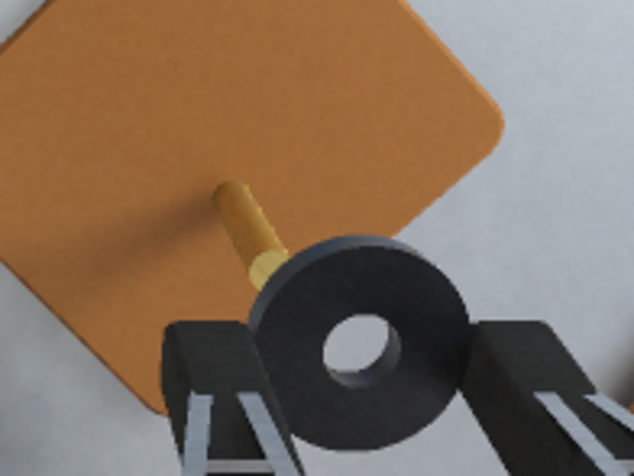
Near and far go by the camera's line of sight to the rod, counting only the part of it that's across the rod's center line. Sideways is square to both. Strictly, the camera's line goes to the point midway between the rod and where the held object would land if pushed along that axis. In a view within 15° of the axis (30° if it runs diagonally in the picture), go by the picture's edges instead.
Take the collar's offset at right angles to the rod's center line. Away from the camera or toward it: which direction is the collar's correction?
Away from the camera.
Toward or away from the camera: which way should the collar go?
Away from the camera
